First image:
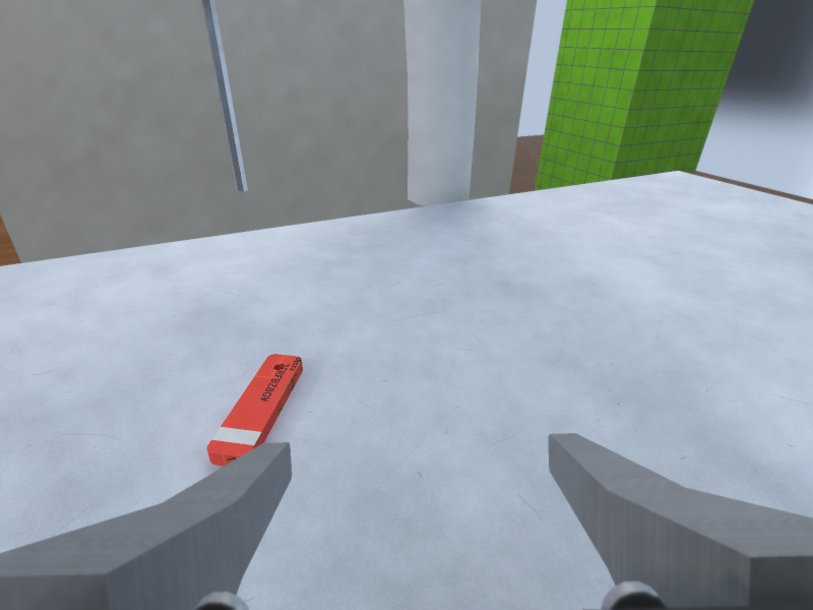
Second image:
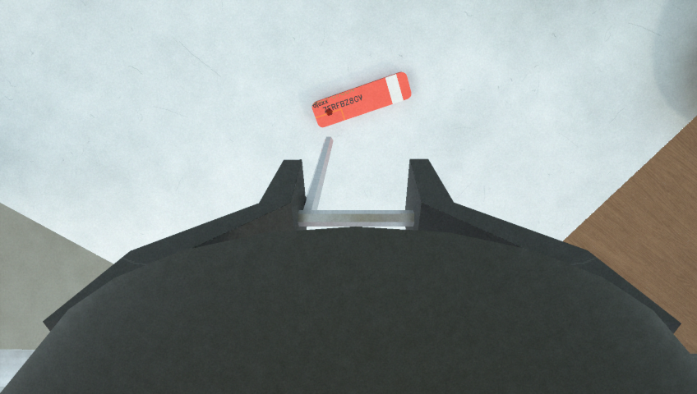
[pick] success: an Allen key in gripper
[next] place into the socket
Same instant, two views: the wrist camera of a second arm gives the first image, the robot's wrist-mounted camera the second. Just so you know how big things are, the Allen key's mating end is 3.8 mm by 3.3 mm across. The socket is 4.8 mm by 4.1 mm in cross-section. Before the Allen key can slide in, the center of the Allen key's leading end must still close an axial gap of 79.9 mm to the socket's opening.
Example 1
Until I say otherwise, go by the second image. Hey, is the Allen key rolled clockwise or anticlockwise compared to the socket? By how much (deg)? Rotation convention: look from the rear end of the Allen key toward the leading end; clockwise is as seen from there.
Can't tell exactly from this view: somewhere between 38° clockwise and 5° clockwise. A closer look or another angle would help.
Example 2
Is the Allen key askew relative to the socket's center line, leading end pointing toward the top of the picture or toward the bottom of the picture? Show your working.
Leading end at [328, 140]
50 mm back along its center line: [316, 185]
If it were straight, that would be at [316, 179]
The difference has a component of 6.4 px toward the bottom of the picture
At about 3.31 px/mm, that's 6.4 / 3.31 = 1.9 mm
Its rear end leans asin(1.9 / 50) = 2° that way, so its leading end points toward the top of the picture
So: up
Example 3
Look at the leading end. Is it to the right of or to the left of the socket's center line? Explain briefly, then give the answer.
Leading end at [328, 140], socket at [329, 112]
Gap along the axis ≈ 79.9 mm
Pushed straight in, it lands at [337, 112]
Its miss has a component of 8.7 px to the right
Scale that way ≈ 1.61 px/mm
Offset = 8.7 / 1.61 = 5.4 mm
So: right
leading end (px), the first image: [242, 191]
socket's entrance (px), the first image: [278, 367]
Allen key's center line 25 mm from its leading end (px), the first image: [228, 112]
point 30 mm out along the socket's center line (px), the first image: [270, 308]
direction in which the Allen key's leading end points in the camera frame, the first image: [0.01, 0.87, 0.50]
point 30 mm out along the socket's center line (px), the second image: [325, 120]
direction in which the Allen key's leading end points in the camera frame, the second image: [0.02, -0.40, 0.92]
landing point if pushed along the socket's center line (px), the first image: [270, 373]
